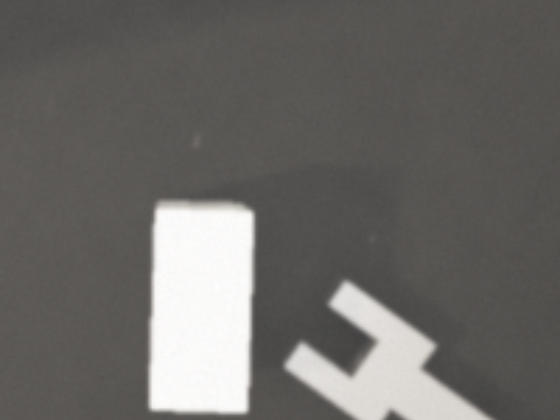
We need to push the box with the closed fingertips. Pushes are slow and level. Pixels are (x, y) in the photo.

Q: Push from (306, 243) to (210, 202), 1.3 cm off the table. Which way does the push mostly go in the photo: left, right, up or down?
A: left

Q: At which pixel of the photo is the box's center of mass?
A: (199, 298)

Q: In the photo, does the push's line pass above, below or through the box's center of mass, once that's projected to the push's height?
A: Above it

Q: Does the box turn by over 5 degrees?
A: Yes
